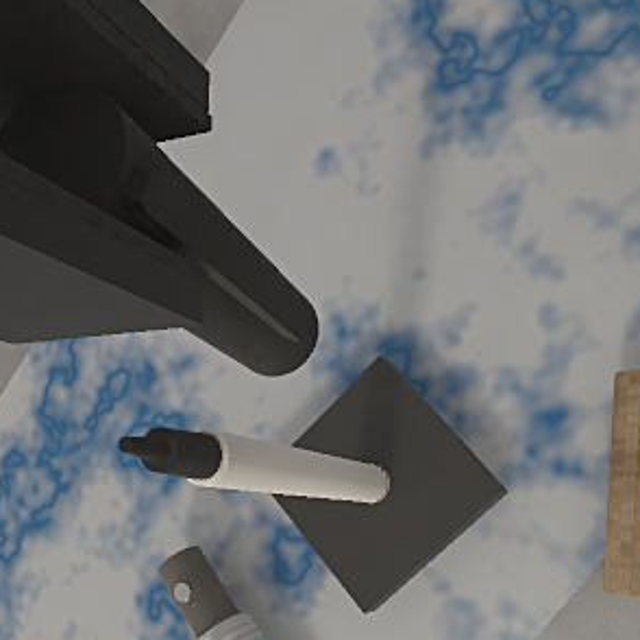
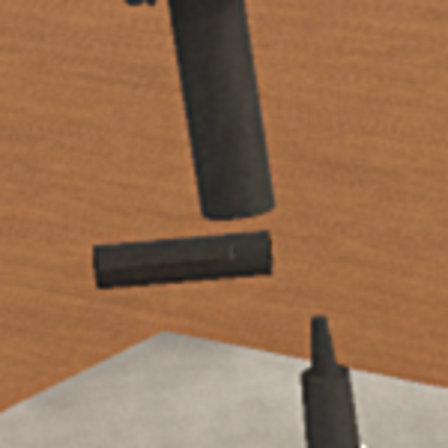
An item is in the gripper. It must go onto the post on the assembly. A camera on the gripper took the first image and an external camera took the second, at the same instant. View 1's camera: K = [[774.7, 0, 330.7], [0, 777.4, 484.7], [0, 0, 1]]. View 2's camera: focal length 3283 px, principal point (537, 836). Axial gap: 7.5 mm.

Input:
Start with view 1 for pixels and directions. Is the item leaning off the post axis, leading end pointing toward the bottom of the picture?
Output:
yes
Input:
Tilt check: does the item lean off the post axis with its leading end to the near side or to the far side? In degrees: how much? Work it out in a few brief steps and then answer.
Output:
Leading end at (276, 333)
30 mm back along its center line: (164, 243)
If it were straight, that would be at (134, 260)
The difference has a component of 23.6 px to the near side
At about 8.35 px/mm, that's 23.6 / 8.35 = 2.8 mm
Its back end leans asin(2.8 / 30) = 5° that way, so its leading end points to the far side
So: far side, 5 deg
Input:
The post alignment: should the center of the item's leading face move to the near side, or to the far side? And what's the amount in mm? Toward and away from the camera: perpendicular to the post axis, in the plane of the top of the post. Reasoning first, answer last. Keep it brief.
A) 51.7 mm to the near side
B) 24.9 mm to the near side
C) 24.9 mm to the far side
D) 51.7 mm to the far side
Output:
View 1: leading end at (276, 333), post at (125, 444)
View 2: leading end at (238, 212), post at (318, 318)
Let g be the gap along the axis, d the offset away from view 1's camera, and s the offset downward in view 1
s ≈ -21.2 mm
In view 1 it looks -16.9 mm out along the axis: 0.62 g + 0.77 d + 0.11 s = -16.9
In view 2 it looks 17.7 mm out along the axis: 0.94 g - 0.32 d - 0.13 s = 17.7
Solving: g = 7.4 mm, d = -24.9 mm
So: C
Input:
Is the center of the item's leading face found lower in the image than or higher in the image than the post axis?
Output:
higher
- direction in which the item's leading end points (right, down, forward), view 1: [0.29, 0.10, 0.95]
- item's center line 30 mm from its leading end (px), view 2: (208, 19)
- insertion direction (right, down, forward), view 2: [0.07, 0.87, 0.49]
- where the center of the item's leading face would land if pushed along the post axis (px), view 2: (244, 257)
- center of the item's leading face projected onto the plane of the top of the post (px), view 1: (301, 345)
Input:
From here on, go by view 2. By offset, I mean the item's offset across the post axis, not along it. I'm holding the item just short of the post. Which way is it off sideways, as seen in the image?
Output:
Left.
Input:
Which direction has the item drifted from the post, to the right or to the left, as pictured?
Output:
It has drifted to the left.
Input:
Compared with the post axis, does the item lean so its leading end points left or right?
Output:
right
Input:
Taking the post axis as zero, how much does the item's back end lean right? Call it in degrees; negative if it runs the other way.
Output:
-2
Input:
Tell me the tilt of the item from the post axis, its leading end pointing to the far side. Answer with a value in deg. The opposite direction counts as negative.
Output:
-7
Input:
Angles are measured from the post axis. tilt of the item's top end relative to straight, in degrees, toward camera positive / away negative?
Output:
-7°
